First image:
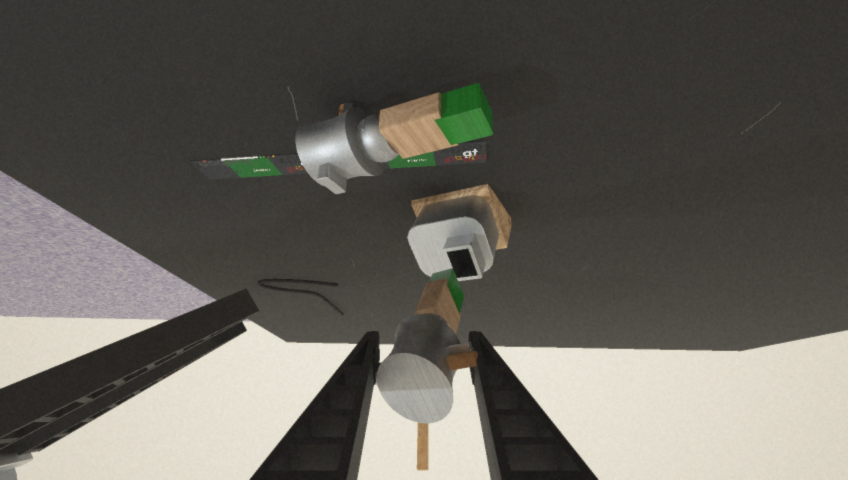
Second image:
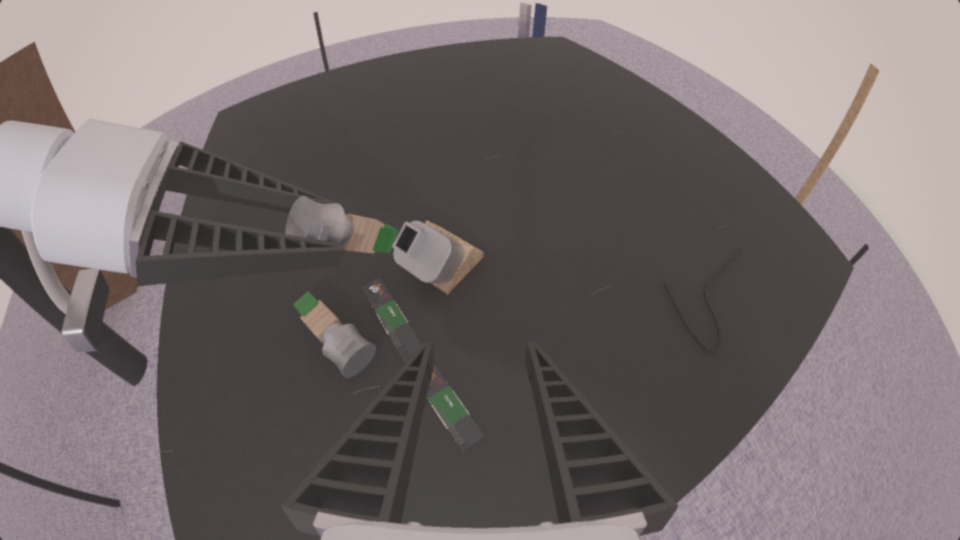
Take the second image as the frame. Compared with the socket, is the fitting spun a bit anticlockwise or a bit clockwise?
anticlockwise
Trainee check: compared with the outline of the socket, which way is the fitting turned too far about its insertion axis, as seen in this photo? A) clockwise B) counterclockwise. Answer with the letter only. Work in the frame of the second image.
B
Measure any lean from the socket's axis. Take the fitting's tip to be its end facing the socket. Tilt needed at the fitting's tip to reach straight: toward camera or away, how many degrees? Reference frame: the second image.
Away, 7.8°
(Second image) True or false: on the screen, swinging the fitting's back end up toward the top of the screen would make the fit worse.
False
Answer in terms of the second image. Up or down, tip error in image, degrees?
Up 5.7°
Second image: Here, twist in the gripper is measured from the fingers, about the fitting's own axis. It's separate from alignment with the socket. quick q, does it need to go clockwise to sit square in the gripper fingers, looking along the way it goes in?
yes
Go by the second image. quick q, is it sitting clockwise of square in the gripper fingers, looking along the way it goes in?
no
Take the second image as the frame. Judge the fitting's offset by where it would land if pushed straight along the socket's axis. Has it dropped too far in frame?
Yes
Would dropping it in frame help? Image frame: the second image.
No
